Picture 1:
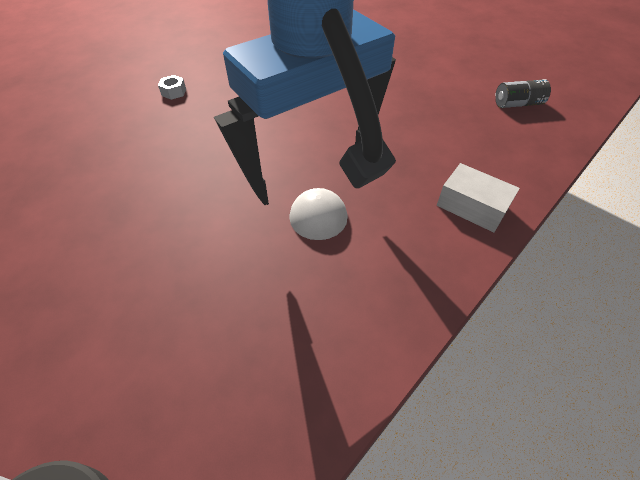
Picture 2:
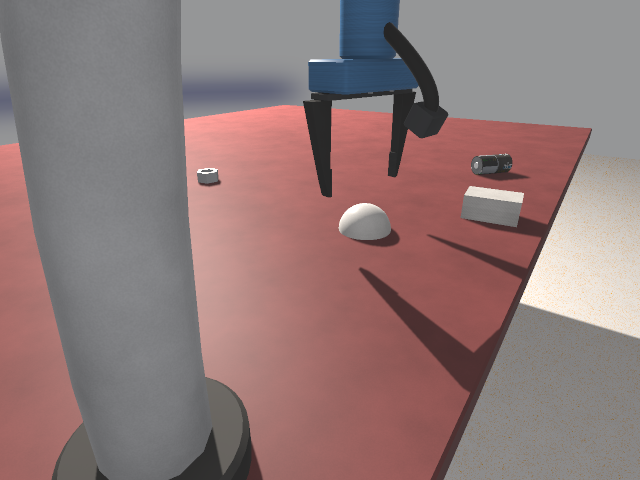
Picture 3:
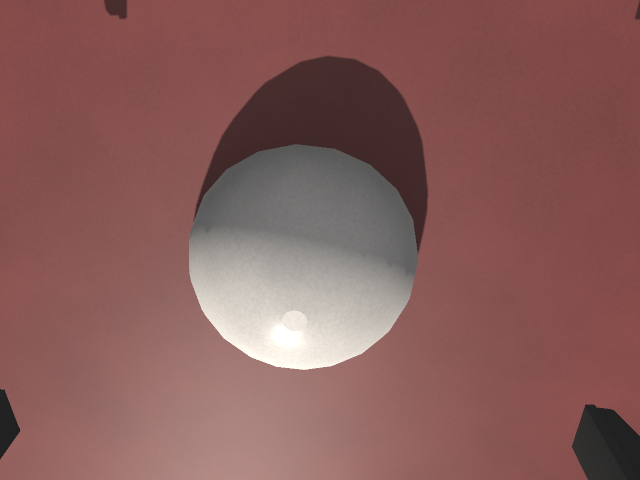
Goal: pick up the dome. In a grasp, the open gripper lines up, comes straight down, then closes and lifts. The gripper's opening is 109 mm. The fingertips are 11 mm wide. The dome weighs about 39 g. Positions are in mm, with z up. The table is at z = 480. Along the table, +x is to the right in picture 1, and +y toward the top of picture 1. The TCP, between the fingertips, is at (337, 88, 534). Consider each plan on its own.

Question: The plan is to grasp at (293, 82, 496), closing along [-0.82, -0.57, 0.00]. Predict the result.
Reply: A finger hits the dome on the way in.

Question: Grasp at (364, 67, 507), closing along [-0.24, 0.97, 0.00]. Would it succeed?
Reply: No.

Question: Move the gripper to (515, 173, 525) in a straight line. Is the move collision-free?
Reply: Yes

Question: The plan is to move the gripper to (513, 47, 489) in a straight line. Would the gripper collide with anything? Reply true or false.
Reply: true

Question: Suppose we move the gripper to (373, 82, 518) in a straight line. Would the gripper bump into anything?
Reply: No

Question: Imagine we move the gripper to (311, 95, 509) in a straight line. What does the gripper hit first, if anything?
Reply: Nothing
